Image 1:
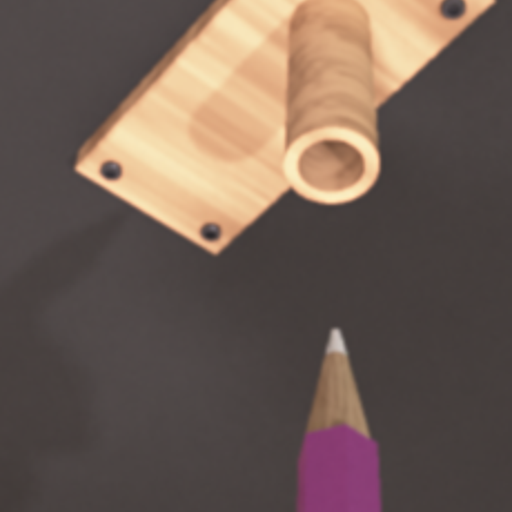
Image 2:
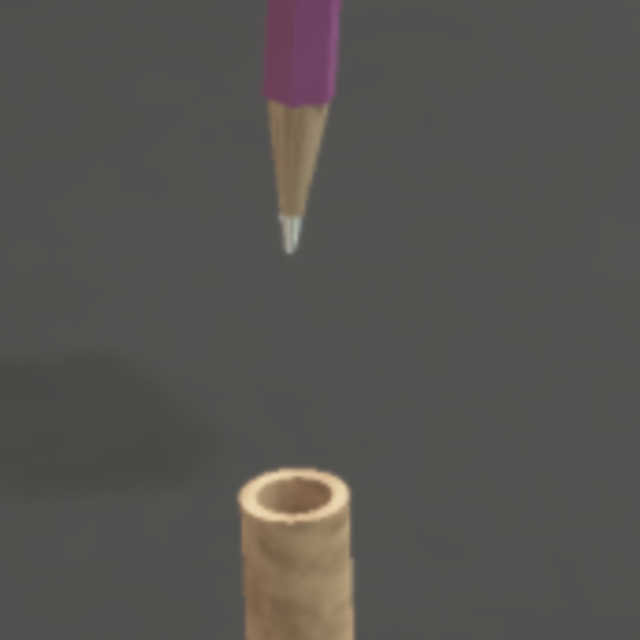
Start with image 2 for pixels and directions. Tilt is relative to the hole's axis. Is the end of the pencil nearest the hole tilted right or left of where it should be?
left
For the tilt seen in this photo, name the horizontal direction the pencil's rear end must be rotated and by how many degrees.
Left, 5°
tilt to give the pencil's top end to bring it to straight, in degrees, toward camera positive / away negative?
+3°
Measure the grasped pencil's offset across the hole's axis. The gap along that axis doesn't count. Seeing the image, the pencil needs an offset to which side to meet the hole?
The left
